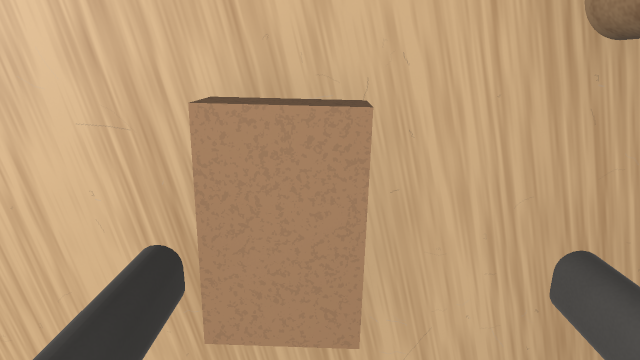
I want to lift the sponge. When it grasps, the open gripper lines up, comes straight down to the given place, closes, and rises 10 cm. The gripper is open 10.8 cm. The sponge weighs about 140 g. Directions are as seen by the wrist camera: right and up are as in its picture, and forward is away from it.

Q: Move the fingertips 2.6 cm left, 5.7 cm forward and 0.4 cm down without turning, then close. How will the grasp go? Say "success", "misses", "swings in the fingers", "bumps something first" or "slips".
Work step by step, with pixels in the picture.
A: Open fingertips: (170, 253) and (416, 256)
Their height above the table: 0.7 cm
Way in: clear.
The fingers overlap it by 2.0 cm from their tips.
Width at the pads: 6.3 cm
Once gripped, the pads press on it head-on.
Weight: about 140 g
Center of mass: (285, 222), 1.8 cm horizontally from the middle of where it's gripped
The pads can hold that.
Answer: success

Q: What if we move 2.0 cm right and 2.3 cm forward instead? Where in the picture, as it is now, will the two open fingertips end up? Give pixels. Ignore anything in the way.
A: (264, 258) and (569, 263)

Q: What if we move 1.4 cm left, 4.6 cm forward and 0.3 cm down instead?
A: (189, 255) and (452, 259)

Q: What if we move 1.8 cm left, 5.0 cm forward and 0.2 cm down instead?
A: (181, 251) and (437, 254)

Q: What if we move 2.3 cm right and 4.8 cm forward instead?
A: (279, 246) and (538, 250)
